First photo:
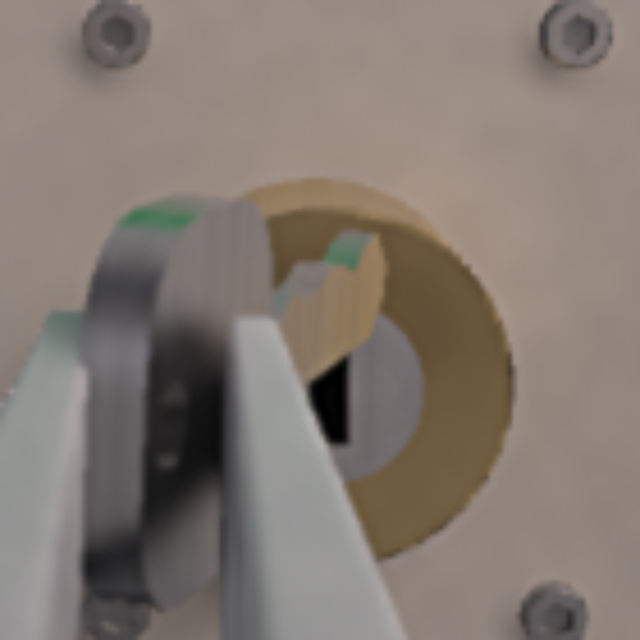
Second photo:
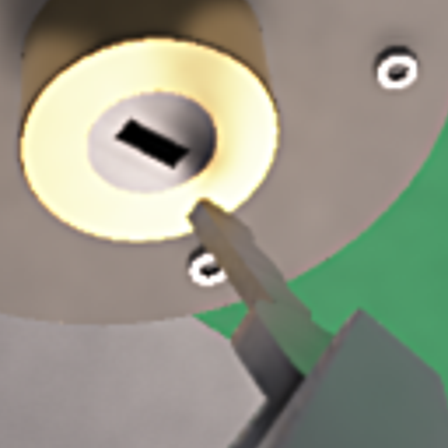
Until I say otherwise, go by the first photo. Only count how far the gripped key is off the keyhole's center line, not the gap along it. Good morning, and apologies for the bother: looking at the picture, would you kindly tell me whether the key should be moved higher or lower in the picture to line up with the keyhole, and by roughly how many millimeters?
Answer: Lower, by 8 mm
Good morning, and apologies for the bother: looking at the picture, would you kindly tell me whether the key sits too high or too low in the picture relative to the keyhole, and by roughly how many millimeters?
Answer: Too high, by 8 mm
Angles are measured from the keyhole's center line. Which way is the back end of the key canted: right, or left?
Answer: It's canted left.
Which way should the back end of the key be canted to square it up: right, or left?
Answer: It should be canted right.
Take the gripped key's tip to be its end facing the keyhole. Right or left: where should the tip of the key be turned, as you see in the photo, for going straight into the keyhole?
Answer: left
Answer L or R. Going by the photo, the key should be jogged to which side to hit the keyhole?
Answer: L
